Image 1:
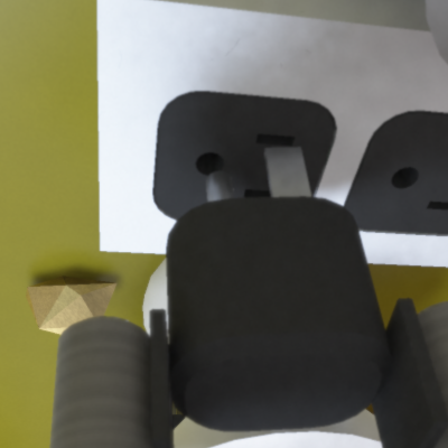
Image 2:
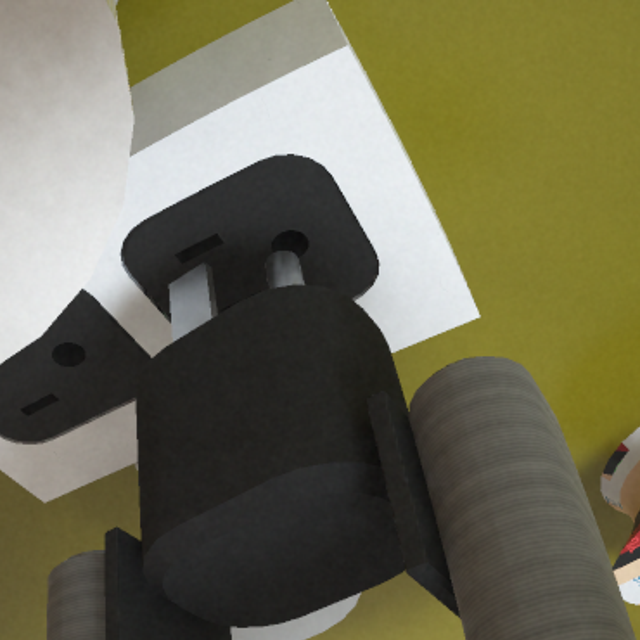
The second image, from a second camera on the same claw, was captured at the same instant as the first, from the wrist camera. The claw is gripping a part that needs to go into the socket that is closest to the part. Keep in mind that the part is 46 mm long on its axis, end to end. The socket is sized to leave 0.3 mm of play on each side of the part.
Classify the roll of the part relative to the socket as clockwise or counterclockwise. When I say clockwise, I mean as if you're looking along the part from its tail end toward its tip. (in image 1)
counterclockwise

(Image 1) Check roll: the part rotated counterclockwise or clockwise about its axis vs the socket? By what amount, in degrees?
counterclockwise, 6.9°

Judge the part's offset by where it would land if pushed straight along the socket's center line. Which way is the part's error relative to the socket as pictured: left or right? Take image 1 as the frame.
Right

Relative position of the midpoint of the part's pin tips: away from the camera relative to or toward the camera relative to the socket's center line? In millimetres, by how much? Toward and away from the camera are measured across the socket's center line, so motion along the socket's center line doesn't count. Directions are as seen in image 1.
away, 0.3 mm
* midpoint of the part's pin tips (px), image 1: [251, 178]
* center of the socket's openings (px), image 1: [241, 166]
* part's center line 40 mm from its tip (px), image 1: [276, 359]
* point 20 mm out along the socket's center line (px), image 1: [252, 244]
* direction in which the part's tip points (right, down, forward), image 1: [-0.08, -0.82, 0.56]
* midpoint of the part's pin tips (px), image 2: [246, 282]
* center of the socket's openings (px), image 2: [253, 262]
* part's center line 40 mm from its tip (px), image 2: [285, 518]
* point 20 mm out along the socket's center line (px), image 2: [269, 361]
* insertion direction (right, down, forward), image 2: [-0.08, -0.82, 0.56]
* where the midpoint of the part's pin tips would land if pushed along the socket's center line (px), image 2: [244, 267]
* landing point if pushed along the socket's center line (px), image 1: [249, 166]

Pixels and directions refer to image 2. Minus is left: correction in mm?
1.3 mm
